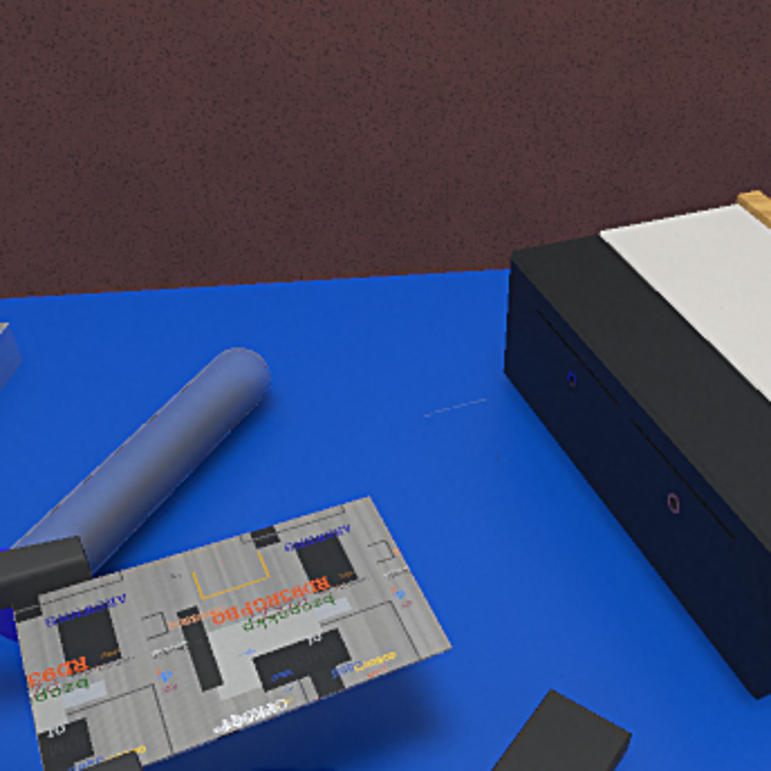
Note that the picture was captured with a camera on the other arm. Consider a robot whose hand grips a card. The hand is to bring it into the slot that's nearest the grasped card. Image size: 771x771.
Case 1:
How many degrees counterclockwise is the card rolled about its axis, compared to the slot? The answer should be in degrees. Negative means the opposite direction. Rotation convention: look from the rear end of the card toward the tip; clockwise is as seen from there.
0

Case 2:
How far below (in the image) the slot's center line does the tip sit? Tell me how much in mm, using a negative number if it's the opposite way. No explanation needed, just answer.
0.0
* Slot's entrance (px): [680, 476]
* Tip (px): [408, 567]
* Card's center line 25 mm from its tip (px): [310, 601]
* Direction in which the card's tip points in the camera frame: [0.87, -0.28, 0.41]
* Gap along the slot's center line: 82.8 mm
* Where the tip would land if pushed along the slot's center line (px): [680, 476]
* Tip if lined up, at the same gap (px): [408, 567]
